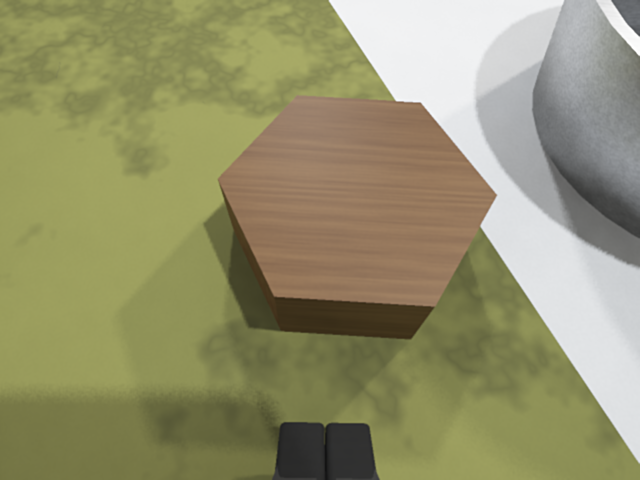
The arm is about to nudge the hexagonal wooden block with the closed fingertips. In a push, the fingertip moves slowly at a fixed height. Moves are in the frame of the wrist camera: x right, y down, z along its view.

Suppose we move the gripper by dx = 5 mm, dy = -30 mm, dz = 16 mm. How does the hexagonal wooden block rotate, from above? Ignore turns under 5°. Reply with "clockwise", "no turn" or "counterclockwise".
no turn
